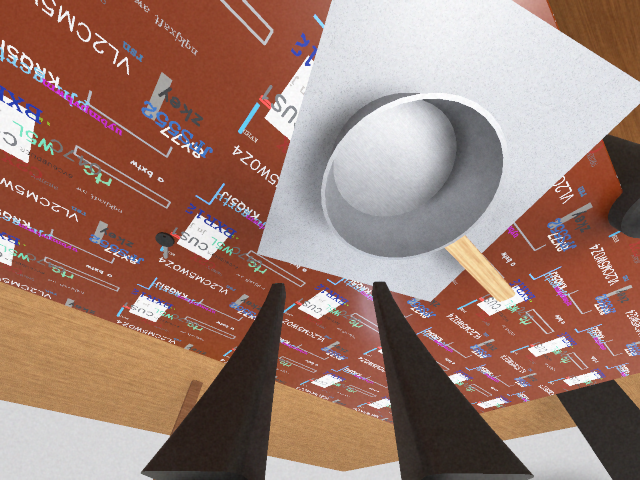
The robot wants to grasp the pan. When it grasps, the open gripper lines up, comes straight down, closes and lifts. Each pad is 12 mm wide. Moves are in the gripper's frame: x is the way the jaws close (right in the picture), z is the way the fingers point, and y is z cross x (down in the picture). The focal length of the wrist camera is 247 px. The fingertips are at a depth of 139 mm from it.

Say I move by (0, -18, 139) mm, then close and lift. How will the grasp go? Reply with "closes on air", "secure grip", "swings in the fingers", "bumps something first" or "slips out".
swings in the fingers

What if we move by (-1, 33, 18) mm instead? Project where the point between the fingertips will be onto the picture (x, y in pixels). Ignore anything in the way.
(327, 299)

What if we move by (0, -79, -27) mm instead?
(326, 173)
